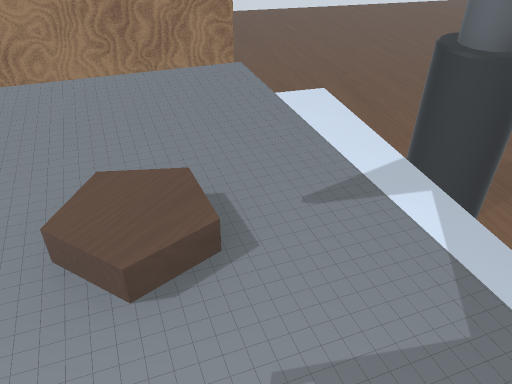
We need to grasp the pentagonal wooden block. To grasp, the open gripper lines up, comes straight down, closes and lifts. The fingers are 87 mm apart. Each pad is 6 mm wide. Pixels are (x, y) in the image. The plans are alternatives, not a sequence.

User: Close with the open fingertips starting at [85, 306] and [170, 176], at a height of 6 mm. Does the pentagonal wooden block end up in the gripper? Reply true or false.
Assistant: true

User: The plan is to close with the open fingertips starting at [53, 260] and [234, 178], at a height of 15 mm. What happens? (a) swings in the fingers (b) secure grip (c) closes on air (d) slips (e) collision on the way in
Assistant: b

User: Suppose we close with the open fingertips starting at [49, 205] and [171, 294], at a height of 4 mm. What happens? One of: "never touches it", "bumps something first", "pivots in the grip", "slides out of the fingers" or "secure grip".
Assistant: secure grip

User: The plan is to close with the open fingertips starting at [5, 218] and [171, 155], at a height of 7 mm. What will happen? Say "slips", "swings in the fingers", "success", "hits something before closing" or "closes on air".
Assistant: closes on air

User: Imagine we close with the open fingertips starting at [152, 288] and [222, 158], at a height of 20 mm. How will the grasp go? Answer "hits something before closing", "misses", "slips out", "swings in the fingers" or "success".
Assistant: misses

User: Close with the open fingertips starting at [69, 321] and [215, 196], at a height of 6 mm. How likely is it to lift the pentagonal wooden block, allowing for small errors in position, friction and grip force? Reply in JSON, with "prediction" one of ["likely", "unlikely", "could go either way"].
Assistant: {"prediction": "likely"}

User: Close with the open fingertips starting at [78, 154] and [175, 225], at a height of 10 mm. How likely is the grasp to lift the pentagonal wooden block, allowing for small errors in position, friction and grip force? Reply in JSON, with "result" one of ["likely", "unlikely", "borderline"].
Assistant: {"result": "unlikely"}

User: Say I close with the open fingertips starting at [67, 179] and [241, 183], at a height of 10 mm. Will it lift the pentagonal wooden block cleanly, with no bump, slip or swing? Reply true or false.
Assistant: false

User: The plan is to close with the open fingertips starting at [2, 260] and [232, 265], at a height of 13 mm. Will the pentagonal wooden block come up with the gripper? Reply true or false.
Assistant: false

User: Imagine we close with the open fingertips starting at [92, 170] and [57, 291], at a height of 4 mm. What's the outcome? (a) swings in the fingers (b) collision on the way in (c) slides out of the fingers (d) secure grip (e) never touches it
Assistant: c
